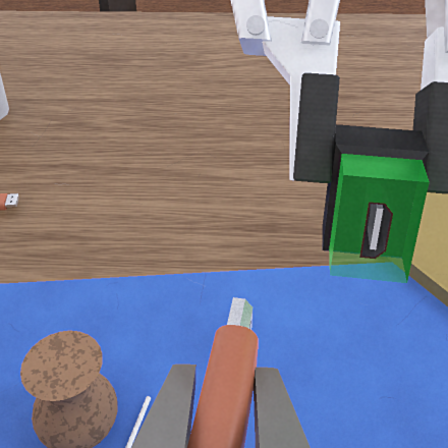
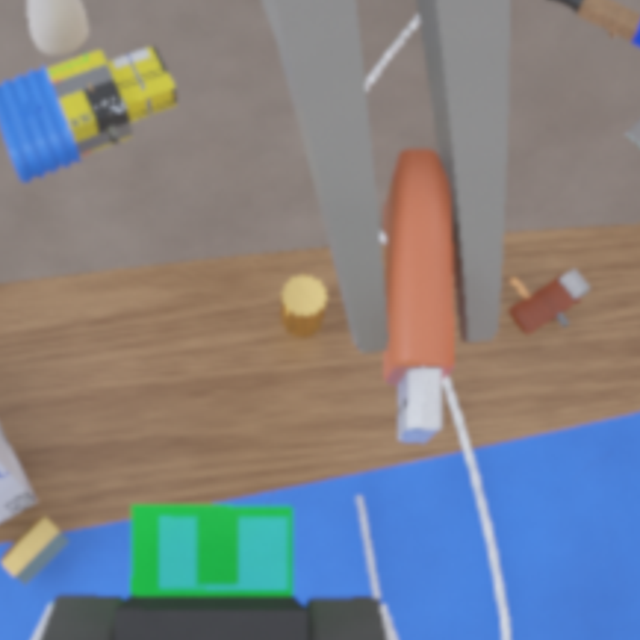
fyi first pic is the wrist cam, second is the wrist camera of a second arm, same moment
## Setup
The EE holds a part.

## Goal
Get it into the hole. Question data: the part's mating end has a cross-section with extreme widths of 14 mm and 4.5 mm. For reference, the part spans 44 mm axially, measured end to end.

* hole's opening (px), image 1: (376, 231)
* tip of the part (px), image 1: (242, 321)
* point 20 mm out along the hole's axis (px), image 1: (385, 290)
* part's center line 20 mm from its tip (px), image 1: (228, 392)
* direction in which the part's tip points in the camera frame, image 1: [0.16, -0.49, 0.86]
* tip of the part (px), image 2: (417, 436)
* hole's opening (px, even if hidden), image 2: (218, 511)
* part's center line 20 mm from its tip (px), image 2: (417, 305)
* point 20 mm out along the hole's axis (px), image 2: (219, 354)
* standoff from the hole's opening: 12.1 mm
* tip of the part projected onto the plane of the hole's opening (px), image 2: (419, 518)
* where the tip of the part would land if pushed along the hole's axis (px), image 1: (247, 286)
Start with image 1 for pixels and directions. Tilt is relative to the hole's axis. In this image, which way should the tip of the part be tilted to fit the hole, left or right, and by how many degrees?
Left, 2 degrees
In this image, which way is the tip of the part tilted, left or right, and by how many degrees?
Right, 2 degrees
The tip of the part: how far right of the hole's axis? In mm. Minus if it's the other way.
-29.6
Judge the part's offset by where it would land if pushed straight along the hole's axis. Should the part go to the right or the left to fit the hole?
It should go to the right.
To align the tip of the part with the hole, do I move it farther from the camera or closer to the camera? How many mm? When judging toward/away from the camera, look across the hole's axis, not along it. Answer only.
17.6 mm closer
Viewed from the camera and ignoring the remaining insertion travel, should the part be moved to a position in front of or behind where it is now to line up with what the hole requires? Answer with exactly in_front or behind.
in_front
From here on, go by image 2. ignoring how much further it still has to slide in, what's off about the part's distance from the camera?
it's too far
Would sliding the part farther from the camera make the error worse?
Yes
